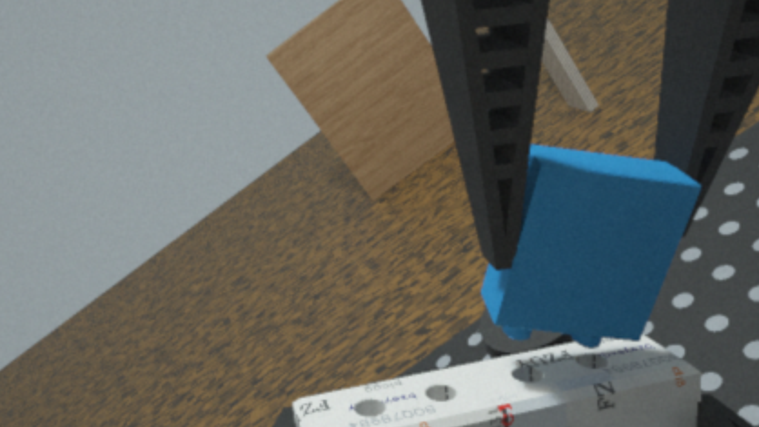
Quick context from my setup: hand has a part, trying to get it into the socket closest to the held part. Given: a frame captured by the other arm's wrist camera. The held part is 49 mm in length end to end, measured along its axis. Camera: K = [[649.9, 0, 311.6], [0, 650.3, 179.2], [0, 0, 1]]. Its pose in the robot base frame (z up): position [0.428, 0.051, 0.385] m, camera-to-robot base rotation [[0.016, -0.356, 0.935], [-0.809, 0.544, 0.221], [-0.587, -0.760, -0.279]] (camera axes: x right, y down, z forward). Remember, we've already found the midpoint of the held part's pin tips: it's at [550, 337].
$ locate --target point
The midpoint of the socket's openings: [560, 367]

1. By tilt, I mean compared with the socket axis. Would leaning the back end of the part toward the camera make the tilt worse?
Yes
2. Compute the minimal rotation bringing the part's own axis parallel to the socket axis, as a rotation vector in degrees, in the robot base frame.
[-14, 7, 6]
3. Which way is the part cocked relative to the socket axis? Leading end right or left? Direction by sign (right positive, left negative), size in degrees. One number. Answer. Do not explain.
-16
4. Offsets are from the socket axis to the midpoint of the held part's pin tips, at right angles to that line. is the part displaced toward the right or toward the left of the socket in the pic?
toward the left
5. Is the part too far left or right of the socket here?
left
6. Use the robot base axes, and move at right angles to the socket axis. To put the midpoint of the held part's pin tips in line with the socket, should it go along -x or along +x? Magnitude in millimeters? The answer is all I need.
-x, 1.3 mm
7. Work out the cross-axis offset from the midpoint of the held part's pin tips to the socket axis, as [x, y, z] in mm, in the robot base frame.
[-1.3, -1.7, -0.8]
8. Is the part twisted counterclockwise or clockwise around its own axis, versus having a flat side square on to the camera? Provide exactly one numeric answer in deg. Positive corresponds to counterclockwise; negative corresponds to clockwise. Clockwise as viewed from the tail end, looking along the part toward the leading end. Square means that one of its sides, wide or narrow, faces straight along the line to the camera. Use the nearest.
28
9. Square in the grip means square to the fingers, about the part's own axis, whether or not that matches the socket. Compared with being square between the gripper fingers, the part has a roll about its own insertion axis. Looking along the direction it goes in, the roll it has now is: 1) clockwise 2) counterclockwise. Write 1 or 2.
1
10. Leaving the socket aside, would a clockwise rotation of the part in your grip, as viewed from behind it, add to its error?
Yes
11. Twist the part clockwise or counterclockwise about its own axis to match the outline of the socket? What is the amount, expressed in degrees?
Counterclockwise, 11 degrees
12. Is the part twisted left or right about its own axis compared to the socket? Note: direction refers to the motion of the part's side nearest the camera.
Left
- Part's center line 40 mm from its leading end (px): [596, 198]
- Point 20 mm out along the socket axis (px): [558, 295]
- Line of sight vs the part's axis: 59 degrees
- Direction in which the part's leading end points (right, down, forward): [-0.13, 0.91, 0.38]
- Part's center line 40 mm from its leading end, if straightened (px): [547, 188]
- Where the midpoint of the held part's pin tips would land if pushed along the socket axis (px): [551, 365]
